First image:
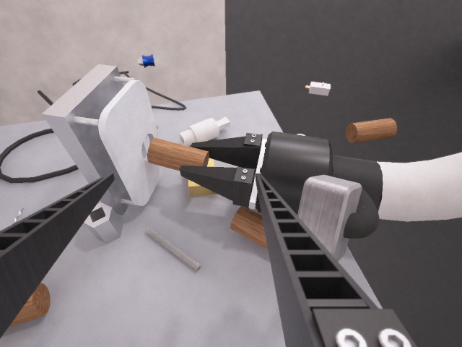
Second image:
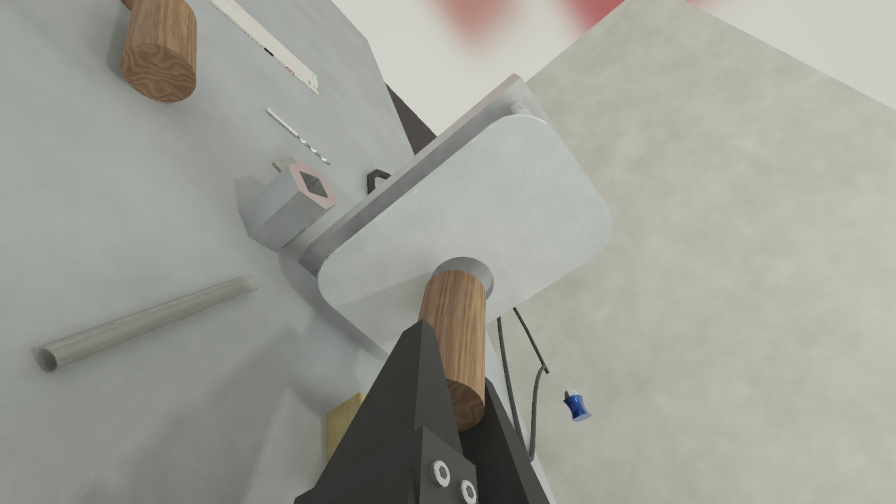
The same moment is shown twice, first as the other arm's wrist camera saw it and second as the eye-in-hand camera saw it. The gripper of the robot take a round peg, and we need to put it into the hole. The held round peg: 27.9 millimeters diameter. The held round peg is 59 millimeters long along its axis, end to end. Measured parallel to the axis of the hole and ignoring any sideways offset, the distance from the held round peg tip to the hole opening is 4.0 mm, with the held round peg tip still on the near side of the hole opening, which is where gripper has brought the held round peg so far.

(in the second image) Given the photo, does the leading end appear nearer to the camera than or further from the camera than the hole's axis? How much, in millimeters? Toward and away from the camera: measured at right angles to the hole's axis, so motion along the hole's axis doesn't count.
Further, 3 mm
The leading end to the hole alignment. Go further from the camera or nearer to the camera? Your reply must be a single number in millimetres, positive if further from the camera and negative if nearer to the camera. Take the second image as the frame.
-3
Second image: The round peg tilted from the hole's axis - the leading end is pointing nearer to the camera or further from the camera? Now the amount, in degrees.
Nearer, 3°
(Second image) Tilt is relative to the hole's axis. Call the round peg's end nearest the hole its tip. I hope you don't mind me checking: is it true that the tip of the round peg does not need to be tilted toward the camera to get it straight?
Yes
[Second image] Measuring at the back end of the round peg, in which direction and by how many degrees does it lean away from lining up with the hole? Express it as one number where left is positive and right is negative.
+6°
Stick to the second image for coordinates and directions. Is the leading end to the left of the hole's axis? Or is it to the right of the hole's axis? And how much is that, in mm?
Left, 4 mm
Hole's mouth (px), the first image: (148, 147)
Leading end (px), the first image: (153, 150)
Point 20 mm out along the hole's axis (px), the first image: (166, 150)
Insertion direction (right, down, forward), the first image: [-0.97, -0.17, 0.15]
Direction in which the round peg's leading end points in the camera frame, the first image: [-0.96, -0.26, 0.08]
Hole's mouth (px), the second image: (462, 284)
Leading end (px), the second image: (454, 295)
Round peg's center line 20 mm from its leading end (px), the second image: (451, 325)
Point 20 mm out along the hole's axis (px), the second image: (464, 311)
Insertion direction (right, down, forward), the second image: [-0.01, -0.48, 0.87]
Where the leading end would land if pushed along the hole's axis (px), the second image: (454, 290)
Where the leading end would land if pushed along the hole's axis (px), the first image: (149, 150)
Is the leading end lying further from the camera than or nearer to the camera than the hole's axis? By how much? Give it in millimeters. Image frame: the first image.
Further, 4 mm
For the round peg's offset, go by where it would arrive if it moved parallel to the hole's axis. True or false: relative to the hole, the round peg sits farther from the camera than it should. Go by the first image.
True
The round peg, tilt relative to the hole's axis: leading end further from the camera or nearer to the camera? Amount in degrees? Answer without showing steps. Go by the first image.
Nearer, 4°
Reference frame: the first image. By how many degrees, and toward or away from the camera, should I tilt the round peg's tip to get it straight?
4 degrees, away from the camera.
